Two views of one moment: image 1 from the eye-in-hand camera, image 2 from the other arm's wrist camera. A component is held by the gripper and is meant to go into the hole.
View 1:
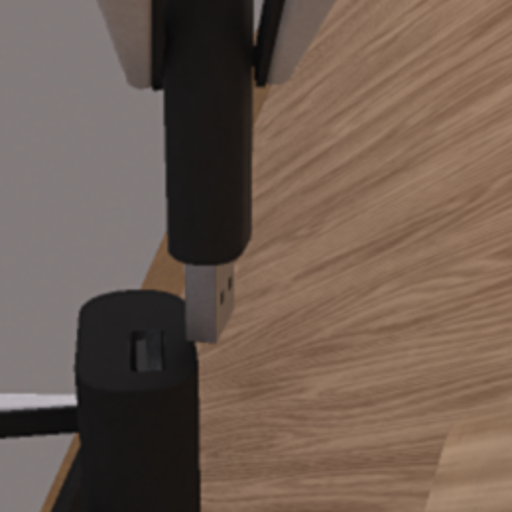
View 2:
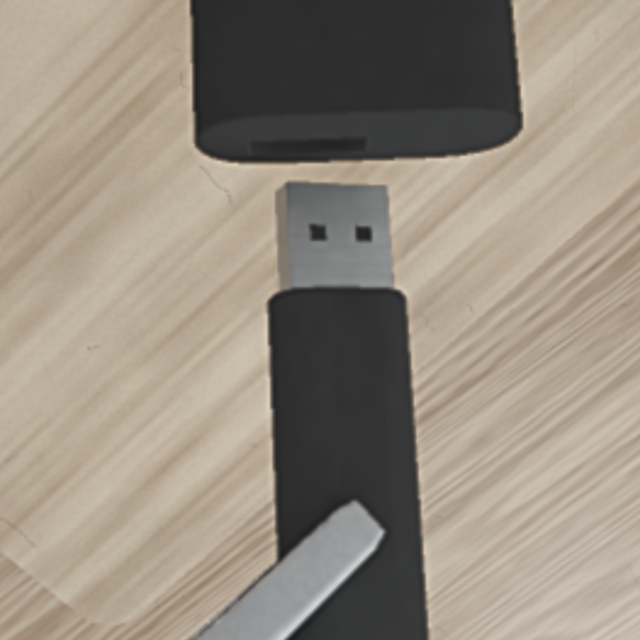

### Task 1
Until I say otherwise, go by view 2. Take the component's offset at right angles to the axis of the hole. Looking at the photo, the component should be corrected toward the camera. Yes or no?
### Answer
Yes
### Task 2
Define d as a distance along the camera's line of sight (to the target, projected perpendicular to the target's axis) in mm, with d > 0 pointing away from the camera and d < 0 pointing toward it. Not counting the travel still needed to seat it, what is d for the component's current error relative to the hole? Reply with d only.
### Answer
9
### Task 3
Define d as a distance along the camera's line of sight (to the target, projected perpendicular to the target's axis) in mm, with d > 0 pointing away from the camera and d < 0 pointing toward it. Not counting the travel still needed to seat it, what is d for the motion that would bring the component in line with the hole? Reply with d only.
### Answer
-9
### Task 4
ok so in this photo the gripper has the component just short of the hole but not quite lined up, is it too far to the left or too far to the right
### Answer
too far to the right
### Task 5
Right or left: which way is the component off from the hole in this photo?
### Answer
It's off to the right.
